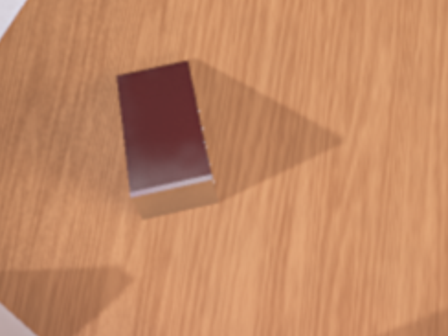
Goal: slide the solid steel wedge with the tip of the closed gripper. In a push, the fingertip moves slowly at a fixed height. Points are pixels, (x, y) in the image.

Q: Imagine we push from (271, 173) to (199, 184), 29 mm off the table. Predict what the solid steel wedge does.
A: It slides, and turns clockwise by about 20° (seen from above).

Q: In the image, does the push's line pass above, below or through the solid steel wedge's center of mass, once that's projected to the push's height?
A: Below it

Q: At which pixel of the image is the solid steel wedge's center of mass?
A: (167, 150)
